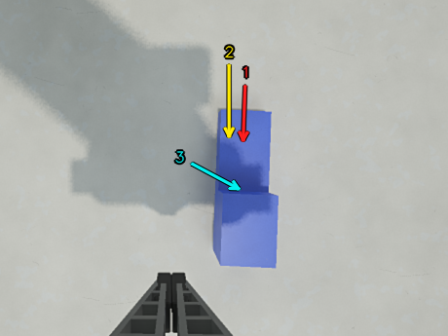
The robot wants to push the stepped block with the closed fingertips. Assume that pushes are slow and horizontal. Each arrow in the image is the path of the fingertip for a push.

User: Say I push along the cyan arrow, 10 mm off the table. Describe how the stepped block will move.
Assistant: It slides, and turns clockwise by about 10° (seen from above).
